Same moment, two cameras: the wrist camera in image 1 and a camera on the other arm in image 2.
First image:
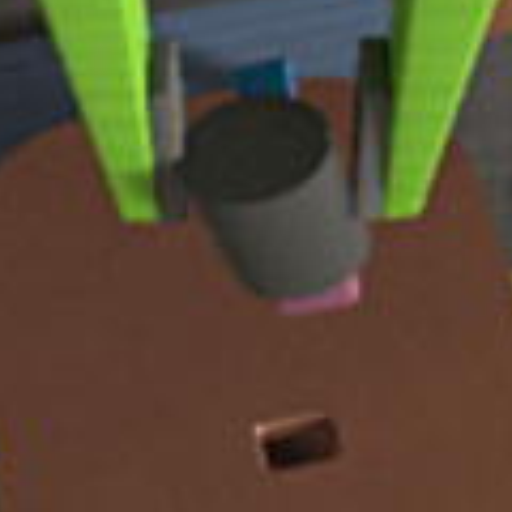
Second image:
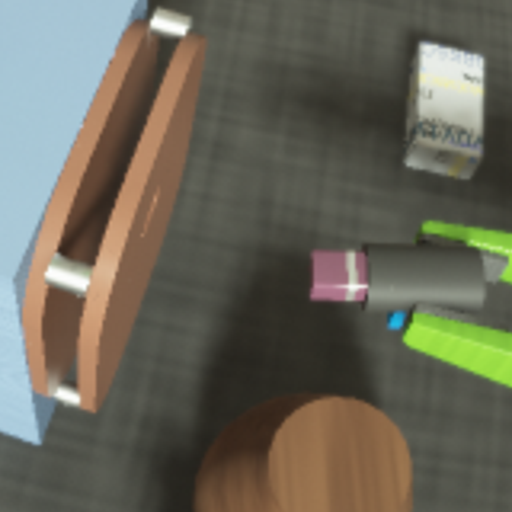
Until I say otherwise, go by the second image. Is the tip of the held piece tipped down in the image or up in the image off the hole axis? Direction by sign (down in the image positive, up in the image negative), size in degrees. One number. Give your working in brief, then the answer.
Tip at [311, 274]
30 mm back along its center line: [473, 278]
If it were straight, that would be at [467, 317]
The difference has a component of 39.3 px up in the image
At about 5.55 px/mm, that's 39.3 / 5.55 = 7.1 mm
Its tail end leans asin(7.1 / 30) = 14° that way, so its tip points down in the image
Final answer: 14
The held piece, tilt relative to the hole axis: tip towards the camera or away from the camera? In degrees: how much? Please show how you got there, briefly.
If it were straight, the held piece would be seen about 96° from end-on
It's seen about 96° from end-on
Its tail end leans 96 - 96 = 0°
Final answer: 0 degrees
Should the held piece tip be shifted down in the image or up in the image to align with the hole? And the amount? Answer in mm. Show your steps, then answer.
Tip at [311, 274], hole at [151, 211]
Gap along the axis ≈ 30.5 mm
Pushed straight in, it lands at [147, 225]
Its miss has a component of 14.7 px down in the image
Scale that way ≈ 5.6 px/mm
Offset = 14.7 / 5.6 = 2.6 mm
Final answer: Up, 2.6 mm
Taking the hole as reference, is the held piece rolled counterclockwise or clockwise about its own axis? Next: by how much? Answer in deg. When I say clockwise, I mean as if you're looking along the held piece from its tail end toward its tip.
Clockwise, 6 degrees
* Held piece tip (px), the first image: [315, 287]
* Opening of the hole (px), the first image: [298, 442]
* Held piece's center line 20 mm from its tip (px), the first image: [276, 203]
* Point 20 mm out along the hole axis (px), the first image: [299, 359]
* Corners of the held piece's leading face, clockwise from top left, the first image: [274, 272], [351, 257], [358, 302], [280, 317]
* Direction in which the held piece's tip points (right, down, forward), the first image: [0.21, 0.31, 0.93]
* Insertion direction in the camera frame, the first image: [0.03, 0.45, 0.89]
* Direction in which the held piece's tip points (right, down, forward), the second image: [-0.99, -0.05, 0.10]
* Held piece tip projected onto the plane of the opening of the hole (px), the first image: [311, 423]
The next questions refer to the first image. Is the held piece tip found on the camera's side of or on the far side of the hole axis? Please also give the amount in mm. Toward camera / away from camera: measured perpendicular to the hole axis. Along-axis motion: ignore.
Far side, 2.4 mm
